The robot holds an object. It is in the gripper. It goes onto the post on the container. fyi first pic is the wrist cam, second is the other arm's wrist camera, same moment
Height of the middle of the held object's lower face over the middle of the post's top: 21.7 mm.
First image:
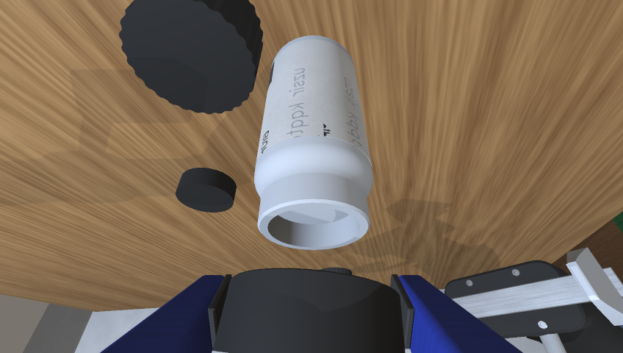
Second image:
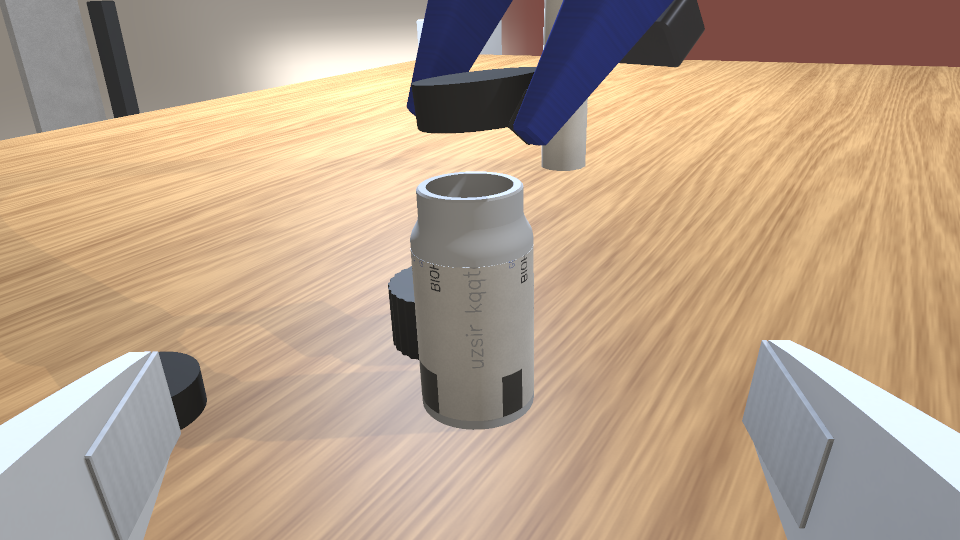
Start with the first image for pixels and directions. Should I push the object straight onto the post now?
No. Swing the object's back end 5° right, pivoting on its leading end. Move the object 6.9 mm away from the camera. Then push it straight on.
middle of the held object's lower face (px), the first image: (313, 292)
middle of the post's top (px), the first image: (313, 230)
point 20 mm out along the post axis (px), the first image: (314, 291)
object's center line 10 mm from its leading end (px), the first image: (310, 334)
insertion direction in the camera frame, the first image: [0.00, -0.81, 0.59]
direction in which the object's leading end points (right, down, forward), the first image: [0.09, -0.82, 0.57]
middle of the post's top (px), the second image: (469, 184)
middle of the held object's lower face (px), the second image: (481, 121)
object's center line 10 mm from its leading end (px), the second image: (478, 92)
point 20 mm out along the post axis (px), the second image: (467, 129)
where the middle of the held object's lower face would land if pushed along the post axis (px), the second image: (483, 180)
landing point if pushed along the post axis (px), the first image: (313, 221)
